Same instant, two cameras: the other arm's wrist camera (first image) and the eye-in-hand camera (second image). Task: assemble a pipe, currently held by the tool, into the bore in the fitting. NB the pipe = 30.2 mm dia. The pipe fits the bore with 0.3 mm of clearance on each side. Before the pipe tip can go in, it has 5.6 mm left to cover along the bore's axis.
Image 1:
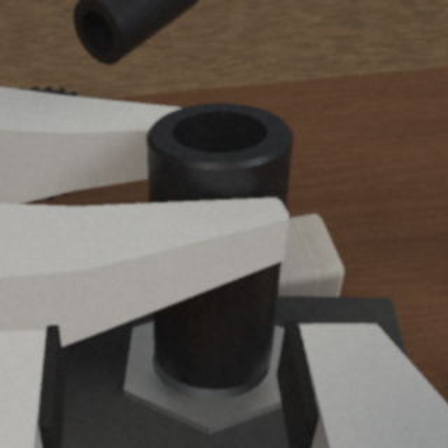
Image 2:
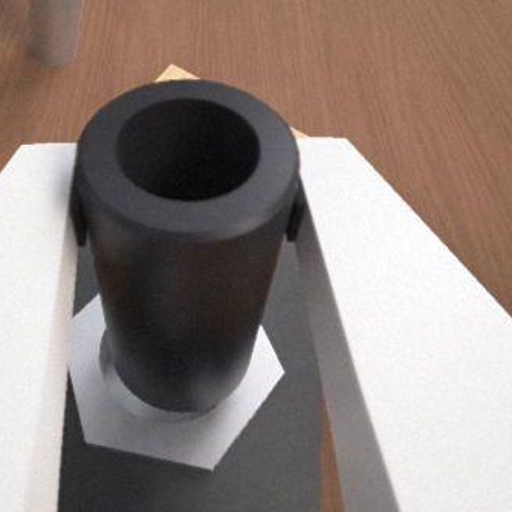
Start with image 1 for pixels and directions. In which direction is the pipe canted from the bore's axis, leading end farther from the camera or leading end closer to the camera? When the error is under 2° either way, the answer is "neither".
neither
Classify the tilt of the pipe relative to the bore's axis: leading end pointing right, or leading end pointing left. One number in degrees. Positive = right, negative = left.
0.0
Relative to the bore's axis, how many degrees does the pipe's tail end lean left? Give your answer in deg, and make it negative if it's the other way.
0.0
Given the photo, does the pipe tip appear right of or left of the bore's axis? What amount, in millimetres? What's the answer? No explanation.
0 mm
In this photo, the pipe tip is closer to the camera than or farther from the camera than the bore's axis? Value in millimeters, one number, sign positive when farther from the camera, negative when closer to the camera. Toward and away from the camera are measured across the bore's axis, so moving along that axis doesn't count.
-3
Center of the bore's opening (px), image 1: (210, 359)
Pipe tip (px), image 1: (212, 349)
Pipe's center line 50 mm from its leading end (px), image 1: (218, 169)
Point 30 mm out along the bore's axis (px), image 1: (213, 263)
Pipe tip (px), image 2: (180, 339)
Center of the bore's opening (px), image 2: (169, 350)
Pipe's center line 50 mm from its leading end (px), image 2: (186, 186)
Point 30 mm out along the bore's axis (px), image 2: (168, 279)
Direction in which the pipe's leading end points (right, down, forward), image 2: [0.01, 0.67, 0.75]
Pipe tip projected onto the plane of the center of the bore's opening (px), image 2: (180, 350)
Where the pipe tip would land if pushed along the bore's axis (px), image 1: (212, 365)
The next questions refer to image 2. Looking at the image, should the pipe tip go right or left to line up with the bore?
Left
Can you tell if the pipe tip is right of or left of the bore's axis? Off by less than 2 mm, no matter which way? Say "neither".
Right
